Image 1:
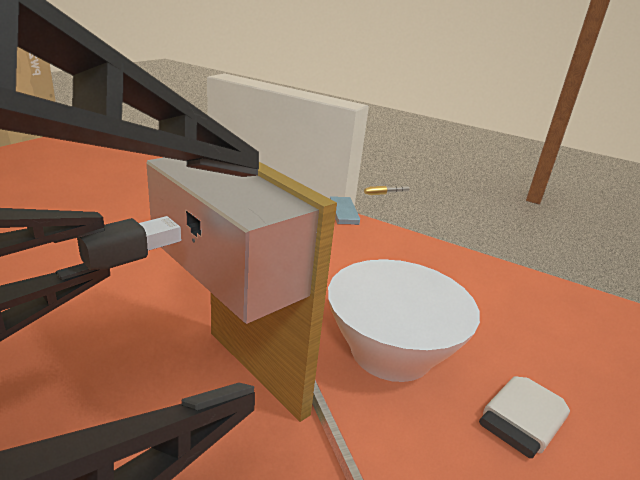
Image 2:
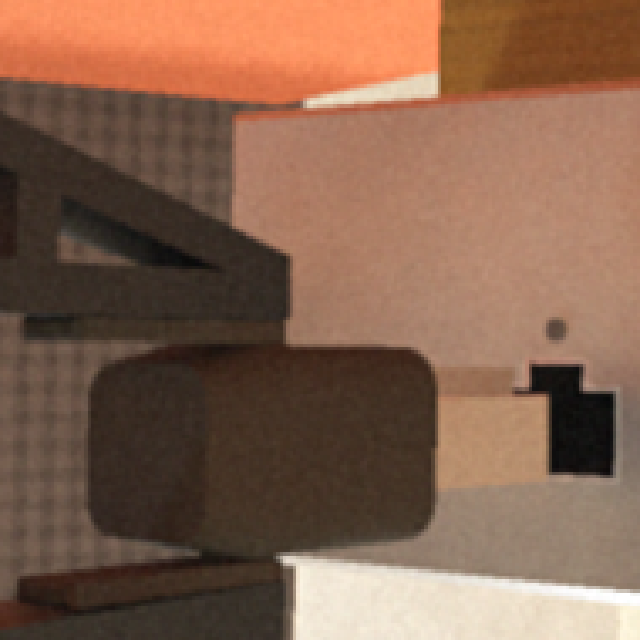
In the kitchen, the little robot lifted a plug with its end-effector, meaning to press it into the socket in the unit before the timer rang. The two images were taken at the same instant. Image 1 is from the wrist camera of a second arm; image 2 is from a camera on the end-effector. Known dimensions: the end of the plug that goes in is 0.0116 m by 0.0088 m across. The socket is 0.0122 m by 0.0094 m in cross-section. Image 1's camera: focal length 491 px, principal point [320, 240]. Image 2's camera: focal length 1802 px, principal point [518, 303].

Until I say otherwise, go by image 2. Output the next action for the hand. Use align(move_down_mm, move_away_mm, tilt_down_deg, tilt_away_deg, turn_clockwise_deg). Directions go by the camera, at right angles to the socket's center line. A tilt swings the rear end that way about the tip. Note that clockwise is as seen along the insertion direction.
align(0.0, -0.1, 0, 0, 0)
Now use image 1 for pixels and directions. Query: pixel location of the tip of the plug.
[174, 228]
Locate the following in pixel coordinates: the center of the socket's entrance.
[193, 223]
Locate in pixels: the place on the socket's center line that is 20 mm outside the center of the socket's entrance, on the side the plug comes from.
[149, 234]
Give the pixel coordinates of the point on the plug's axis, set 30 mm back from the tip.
[102, 247]
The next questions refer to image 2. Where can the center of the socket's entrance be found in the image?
[555, 432]
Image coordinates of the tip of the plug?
[490, 435]
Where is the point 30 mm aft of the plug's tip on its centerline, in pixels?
[221, 448]
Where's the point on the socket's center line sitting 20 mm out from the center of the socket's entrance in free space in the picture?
[404, 440]
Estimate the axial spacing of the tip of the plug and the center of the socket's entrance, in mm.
9 mm
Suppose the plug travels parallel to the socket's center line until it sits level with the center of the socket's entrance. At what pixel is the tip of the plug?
[554, 432]
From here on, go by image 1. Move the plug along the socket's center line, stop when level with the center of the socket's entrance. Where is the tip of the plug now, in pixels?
[193, 223]
